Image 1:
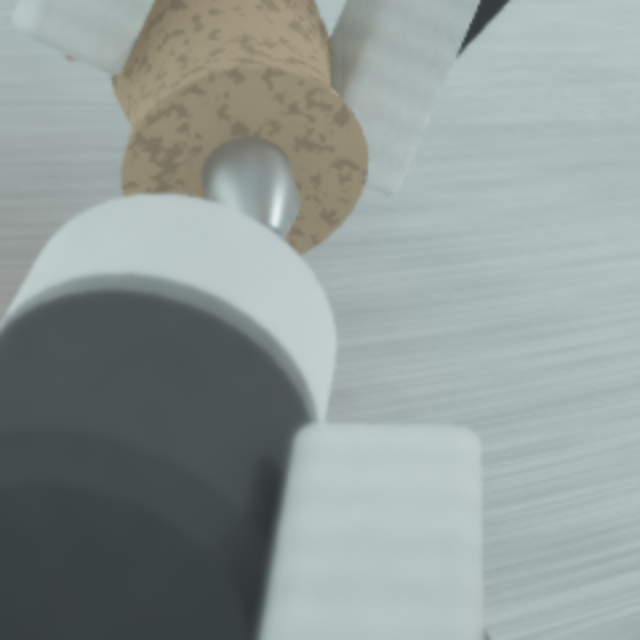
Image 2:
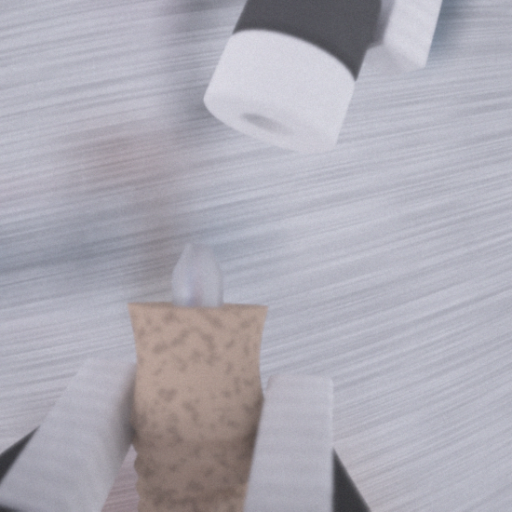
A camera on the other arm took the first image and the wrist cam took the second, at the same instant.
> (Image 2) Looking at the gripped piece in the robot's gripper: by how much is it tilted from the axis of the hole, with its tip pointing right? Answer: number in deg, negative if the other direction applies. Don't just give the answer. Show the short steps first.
Tip at (198, 244)
30 mm back along its center line: (201, 464)
If it were straight, that would be at (132, 448)
The difference has a component of 70.6 px right
At about 7.43 px/mm, that's 70.6 / 7.43 = 9.5 mm
Its back end leans asin(9.5 / 30) = 18° that way, so its tip points left
=> -18

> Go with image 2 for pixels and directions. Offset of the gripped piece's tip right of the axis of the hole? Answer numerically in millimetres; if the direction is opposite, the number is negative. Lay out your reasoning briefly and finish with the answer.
Tip at (198, 244), hole at (267, 126)
Gap along the axis ≈ 17.5 mm
Pushed straight in, it lands at (243, 123)
Its miss has a component of 23.4 px left
Scale that way ≈ 7.43 px/mm
Offset = 23.4 / 7.43 = 3.1 mm
=> -3.1

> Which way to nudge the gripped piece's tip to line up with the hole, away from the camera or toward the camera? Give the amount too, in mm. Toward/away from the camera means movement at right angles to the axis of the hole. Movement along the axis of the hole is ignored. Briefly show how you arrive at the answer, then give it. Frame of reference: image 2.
Image 2: tip at (198, 244), hole at (267, 126)
Image 1: tip at (261, 239), hole at (180, 328)
Let g be the gap along the axis, d the offset away from image 2's camera, and s the offset to the right in image 2
s ≈ -3.2 mm
In image 2 it looks 17.6 mm out along the axis: 0.97 g + 0.26 d + 0.01 s = 17.6
In image 1 it looks 7.8 mm out along the axis: 0.58 g - 0.82 d - 0.02 s = 7.8
Solving: g = 17.4 mm, d = 2.9 mm
=> Toward, 2.9 mm
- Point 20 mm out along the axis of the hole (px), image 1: (235, 174)
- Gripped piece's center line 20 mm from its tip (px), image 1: (226, 87)
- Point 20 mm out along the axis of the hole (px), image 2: (214, 271)
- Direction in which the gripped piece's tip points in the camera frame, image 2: [-0.01, -0.98, 0.20]
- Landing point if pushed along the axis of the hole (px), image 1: (218, 382)
